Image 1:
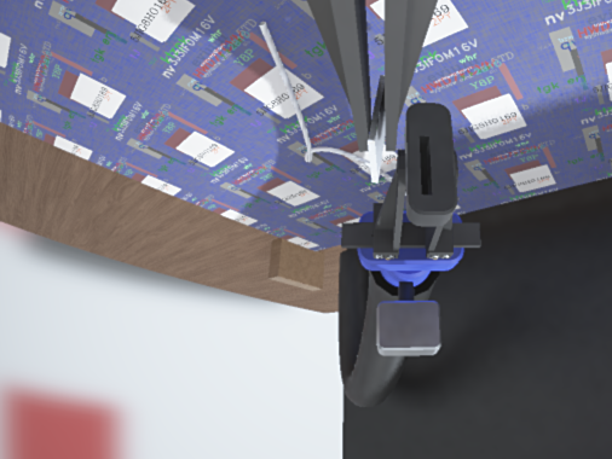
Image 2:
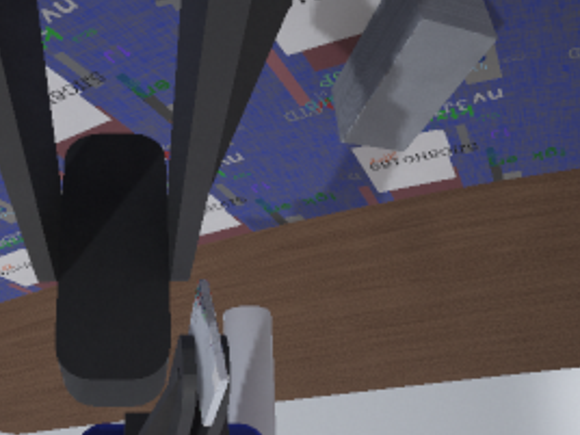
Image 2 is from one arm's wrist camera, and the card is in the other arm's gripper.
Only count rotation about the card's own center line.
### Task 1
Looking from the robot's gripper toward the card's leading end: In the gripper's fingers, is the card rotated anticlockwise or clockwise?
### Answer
clockwise

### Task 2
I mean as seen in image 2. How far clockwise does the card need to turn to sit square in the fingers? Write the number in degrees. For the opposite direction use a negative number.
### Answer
+8

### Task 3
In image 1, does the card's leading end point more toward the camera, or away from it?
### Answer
away

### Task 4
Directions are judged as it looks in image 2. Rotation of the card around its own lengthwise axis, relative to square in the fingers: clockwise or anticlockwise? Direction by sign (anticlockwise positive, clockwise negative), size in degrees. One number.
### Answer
+8

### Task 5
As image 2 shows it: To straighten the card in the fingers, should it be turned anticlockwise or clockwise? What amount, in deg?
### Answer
8 deg clockwise
